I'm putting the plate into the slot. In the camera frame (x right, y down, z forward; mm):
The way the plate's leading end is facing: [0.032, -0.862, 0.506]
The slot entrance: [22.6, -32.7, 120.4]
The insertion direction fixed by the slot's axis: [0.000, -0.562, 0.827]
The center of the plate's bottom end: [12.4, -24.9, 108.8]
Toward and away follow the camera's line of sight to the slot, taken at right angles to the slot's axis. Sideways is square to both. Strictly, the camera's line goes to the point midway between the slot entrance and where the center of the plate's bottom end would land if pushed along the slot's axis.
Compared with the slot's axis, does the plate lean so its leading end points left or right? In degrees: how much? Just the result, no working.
right, 11.5°
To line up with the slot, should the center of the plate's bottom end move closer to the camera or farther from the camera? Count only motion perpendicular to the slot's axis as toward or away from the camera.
farther
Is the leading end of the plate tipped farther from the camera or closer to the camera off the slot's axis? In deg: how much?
closer, 22.8°
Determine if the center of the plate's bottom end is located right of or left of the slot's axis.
left
